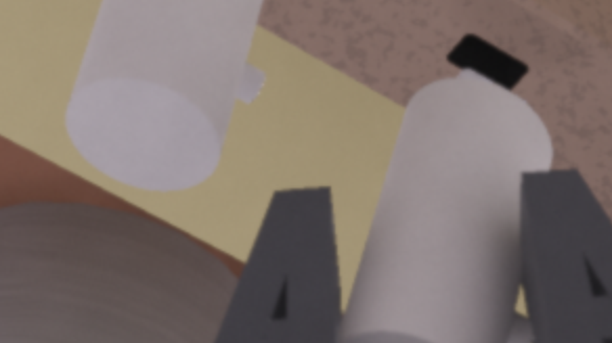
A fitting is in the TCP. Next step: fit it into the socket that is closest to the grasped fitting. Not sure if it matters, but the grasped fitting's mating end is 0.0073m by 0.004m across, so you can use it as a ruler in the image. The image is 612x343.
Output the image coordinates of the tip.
(488, 99)

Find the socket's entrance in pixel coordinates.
(487, 63)

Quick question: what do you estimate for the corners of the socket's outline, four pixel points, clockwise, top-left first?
(468, 30), (532, 67), (506, 95), (442, 59)

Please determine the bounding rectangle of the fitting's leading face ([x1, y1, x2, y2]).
[444, 65, 531, 133]

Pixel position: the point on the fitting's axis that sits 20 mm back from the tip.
(453, 228)

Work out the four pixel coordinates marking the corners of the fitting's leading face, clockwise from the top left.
(464, 65), (531, 103), (511, 133), (444, 95)

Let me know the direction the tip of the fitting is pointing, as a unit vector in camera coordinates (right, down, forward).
[0.23, -0.38, 0.90]

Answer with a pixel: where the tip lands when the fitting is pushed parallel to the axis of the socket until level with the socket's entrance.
(487, 62)

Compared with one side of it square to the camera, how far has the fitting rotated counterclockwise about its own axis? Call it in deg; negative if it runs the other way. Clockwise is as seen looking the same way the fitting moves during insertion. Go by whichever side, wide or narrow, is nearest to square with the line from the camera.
-16

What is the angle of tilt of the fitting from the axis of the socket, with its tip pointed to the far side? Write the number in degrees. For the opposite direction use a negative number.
7

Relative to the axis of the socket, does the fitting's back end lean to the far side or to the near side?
near side

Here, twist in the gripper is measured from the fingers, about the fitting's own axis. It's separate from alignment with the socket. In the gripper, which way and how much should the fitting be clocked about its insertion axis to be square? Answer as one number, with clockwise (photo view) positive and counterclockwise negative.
-30°

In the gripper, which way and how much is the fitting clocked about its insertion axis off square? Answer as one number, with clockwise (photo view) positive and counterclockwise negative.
30°

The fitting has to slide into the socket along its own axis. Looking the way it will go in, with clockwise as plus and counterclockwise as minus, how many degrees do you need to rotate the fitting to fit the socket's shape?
+8°

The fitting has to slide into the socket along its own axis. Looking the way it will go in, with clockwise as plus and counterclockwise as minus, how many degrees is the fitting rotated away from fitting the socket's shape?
-8°
